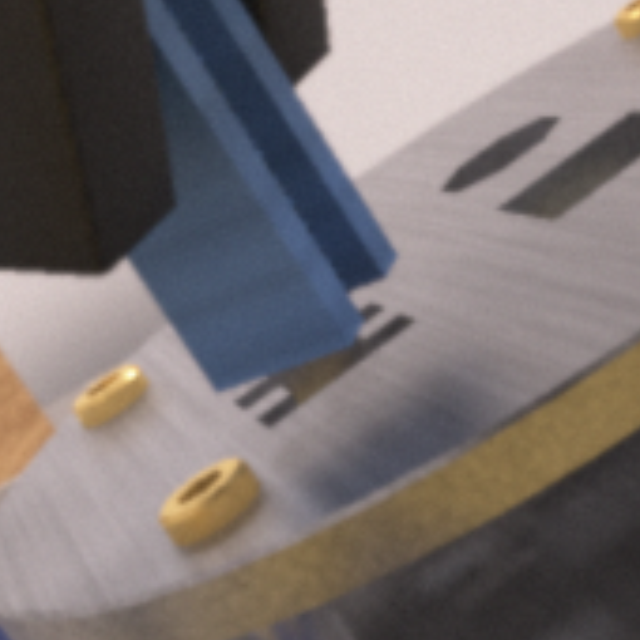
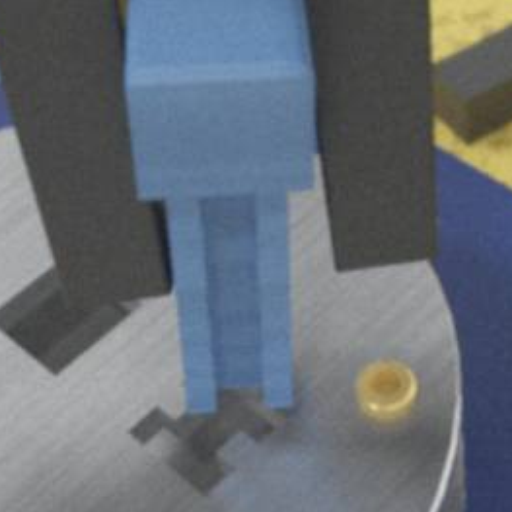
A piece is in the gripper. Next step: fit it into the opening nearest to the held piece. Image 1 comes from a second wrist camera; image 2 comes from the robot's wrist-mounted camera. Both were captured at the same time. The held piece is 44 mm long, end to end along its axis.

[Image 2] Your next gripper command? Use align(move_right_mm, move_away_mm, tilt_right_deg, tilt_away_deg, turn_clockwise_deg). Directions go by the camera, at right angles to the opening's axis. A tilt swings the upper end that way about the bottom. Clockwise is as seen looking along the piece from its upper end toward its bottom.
align(-4.5, -2.8, -7, -4, -41)
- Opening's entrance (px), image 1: (322, 362)
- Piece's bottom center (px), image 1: (308, 323)
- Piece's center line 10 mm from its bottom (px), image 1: (227, 198)
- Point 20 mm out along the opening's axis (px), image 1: (156, 115)
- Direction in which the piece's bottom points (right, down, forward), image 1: [0.50, 0.83, 0.25]
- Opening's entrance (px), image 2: (207, 425)
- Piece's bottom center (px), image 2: (238, 370)
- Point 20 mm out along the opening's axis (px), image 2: (172, 306)
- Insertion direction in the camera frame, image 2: [0.07, 0.68, 0.73]
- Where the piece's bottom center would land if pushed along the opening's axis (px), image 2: (243, 391)
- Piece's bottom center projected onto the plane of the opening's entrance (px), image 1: (341, 372)
